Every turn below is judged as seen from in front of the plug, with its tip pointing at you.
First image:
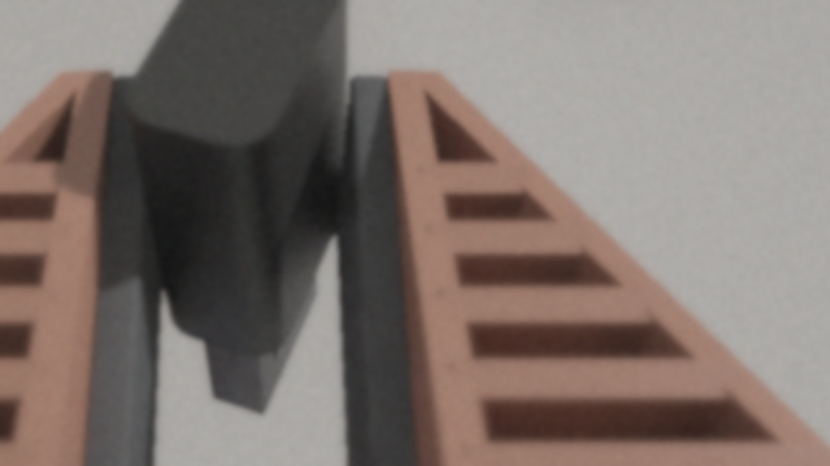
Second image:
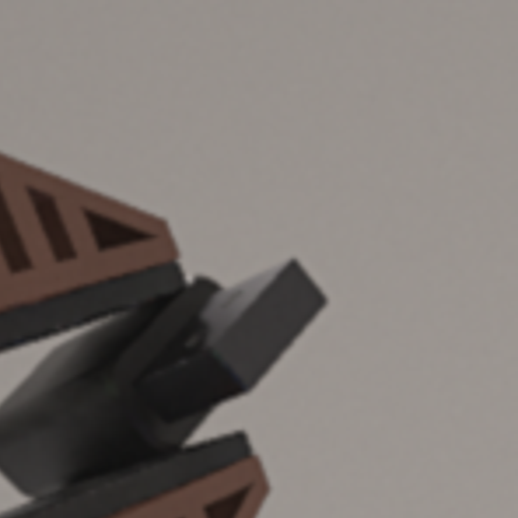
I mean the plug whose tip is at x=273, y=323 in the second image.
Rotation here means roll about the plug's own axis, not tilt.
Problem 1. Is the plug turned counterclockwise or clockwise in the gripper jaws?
counterclockwise
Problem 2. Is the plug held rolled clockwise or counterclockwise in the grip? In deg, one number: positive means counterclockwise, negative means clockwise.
22.1
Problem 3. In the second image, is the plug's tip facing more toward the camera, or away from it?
toward
